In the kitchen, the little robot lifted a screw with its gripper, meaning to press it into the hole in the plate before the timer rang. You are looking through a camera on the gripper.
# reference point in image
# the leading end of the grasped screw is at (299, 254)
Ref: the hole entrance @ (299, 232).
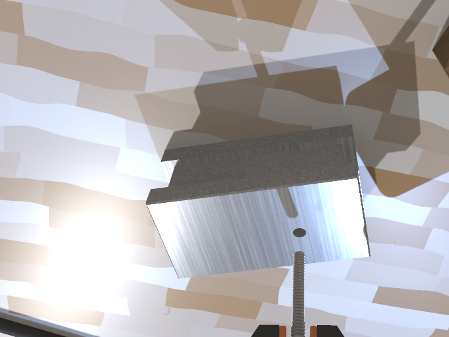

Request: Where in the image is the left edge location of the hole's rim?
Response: (292, 232)

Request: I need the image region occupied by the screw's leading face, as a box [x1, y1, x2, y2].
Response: [293, 250, 305, 258]

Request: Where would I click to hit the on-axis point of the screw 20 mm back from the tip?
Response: (298, 328)

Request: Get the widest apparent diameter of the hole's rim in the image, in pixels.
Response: 13 px

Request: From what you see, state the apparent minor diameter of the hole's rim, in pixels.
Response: 9 px

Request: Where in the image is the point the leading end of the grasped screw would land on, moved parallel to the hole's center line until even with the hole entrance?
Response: (299, 232)

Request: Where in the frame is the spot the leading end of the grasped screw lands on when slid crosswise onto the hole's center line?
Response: (299, 255)

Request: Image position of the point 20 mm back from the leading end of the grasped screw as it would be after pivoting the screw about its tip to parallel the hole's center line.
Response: (298, 328)

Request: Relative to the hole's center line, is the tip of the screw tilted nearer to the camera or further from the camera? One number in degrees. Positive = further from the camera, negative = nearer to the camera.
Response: 0
